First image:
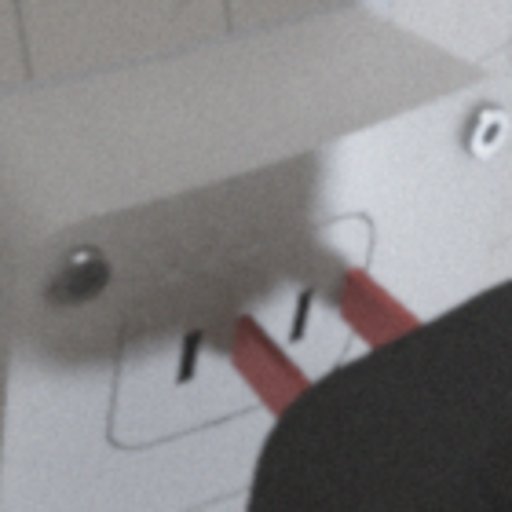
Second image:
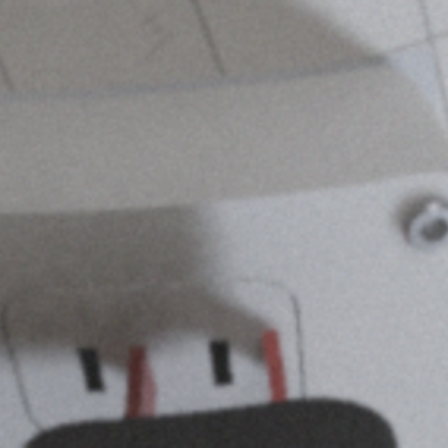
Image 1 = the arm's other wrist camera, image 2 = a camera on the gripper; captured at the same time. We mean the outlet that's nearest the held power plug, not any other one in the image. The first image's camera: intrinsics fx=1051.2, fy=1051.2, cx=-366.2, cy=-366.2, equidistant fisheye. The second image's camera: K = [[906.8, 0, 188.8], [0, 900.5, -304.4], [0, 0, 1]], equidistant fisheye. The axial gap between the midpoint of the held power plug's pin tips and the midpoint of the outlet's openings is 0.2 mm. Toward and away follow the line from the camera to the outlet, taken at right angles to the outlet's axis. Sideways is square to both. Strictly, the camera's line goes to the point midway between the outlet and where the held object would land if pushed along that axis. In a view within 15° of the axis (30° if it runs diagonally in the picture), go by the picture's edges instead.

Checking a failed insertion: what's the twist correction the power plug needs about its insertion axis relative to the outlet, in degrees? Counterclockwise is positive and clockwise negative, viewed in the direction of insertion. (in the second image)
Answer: -3°
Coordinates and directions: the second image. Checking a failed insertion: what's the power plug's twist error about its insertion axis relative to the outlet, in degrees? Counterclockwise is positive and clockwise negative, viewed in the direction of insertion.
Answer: 3°
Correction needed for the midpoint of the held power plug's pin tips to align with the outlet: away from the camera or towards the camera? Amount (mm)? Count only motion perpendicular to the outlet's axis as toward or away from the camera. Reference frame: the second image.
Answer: 1.6 mm away
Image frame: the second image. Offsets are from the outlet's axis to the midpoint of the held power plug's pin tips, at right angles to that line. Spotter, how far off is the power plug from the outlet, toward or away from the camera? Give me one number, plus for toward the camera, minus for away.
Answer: +1.6 mm
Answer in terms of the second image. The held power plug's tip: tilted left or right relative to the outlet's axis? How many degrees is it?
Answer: 0 degrees
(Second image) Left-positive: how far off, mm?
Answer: -5.1 mm
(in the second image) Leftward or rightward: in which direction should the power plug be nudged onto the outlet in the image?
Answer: Leftward
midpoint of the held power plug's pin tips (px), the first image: [294, 313]
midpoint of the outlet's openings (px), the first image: [246, 337]
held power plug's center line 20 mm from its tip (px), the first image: [406, 428]
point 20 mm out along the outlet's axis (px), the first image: [352, 460]
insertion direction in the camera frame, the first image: [0.00, -0.01, 1.00]
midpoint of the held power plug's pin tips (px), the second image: [208, 358]
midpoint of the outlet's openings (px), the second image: [156, 368]
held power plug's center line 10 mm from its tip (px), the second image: [210, 427]
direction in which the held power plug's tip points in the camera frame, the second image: [0.00, 0.00, 1.00]
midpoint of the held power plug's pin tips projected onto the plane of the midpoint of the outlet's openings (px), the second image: [208, 357]
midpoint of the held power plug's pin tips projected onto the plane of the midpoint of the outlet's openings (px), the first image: [293, 312]
